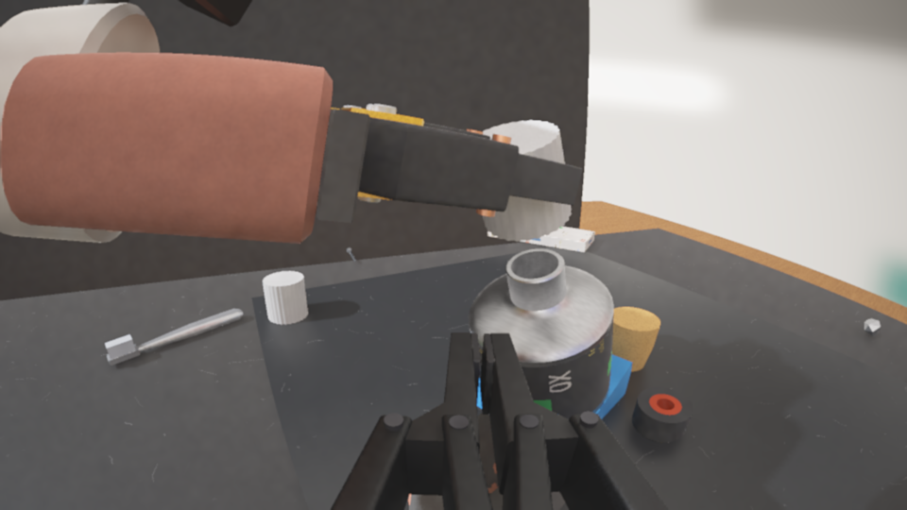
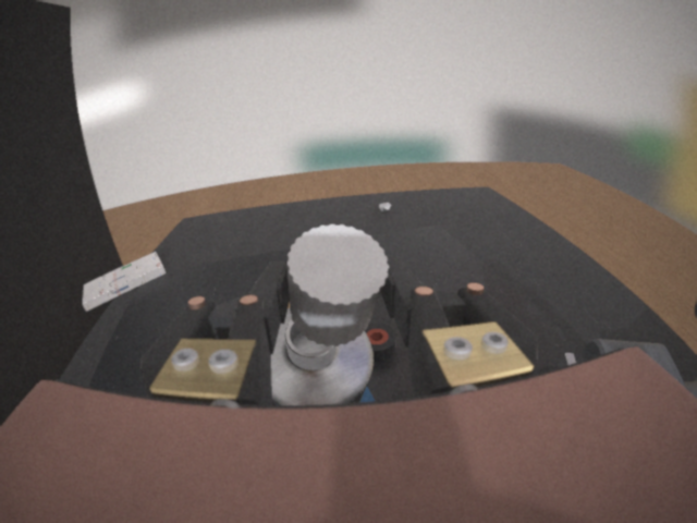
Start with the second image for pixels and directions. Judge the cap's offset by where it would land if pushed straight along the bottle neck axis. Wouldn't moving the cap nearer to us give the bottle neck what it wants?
No

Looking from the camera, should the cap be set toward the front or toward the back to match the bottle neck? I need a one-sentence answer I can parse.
It should be set toward the back.

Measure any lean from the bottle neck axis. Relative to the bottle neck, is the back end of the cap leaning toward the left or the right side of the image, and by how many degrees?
Toward the right side, 3 degrees

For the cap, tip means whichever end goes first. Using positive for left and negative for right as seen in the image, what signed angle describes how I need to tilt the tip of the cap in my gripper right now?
-3°

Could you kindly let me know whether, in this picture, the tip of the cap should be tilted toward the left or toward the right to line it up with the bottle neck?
The tip should be tilted toward the right.

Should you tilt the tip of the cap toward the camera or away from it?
toward

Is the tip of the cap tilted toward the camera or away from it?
away

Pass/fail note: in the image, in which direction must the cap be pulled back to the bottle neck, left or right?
Left

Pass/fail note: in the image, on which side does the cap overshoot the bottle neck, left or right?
Right

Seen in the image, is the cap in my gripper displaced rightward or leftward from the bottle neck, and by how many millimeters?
Rightward, 9 mm
